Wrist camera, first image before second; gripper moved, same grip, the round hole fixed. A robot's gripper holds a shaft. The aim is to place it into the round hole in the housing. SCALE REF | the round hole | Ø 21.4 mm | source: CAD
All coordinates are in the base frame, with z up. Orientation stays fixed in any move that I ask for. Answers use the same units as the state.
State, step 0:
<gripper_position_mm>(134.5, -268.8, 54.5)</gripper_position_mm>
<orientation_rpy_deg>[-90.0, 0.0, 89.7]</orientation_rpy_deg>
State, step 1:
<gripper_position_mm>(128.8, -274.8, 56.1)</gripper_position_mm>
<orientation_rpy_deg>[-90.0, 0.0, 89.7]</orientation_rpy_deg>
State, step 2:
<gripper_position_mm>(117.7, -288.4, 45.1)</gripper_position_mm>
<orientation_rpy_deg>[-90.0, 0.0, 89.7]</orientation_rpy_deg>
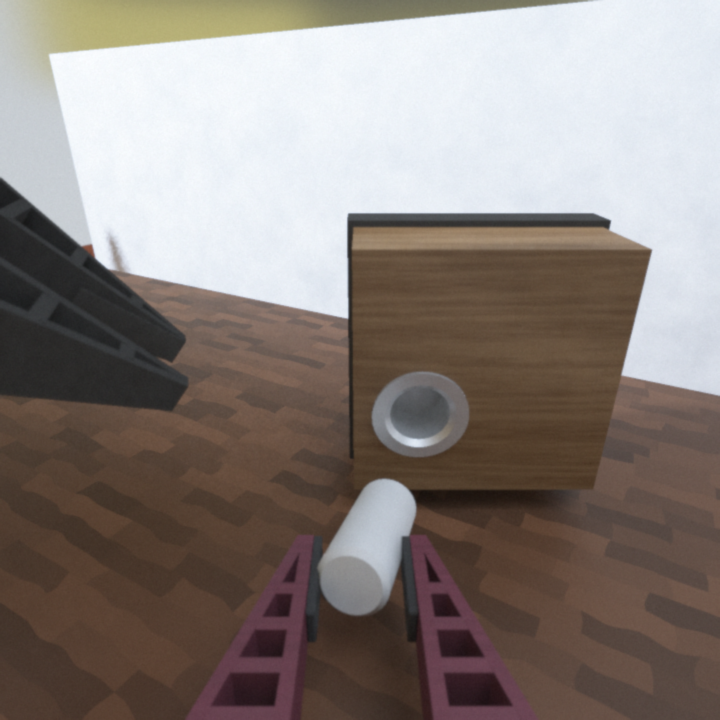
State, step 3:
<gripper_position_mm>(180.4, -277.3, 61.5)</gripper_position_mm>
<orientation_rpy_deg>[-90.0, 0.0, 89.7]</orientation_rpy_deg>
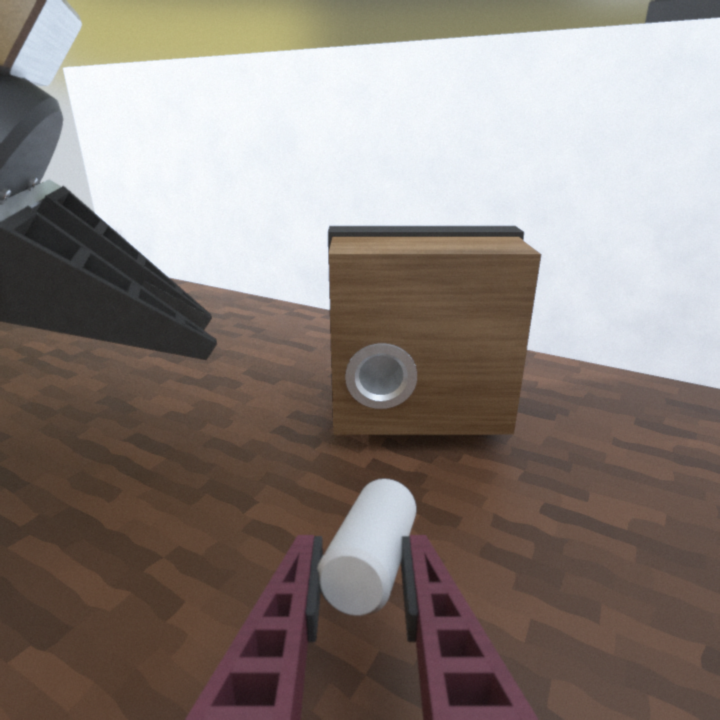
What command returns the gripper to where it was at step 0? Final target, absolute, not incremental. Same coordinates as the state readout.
(134.5, -268.8, 54.5)
